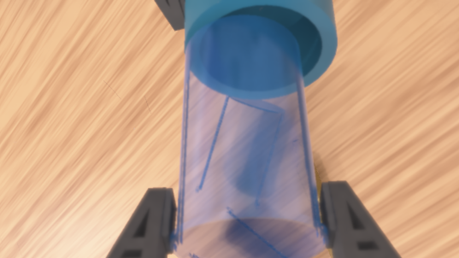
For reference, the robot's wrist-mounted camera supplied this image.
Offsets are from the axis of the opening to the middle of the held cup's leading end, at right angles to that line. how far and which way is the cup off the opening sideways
6 mm left

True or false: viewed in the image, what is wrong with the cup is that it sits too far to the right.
False

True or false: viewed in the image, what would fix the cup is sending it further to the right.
True
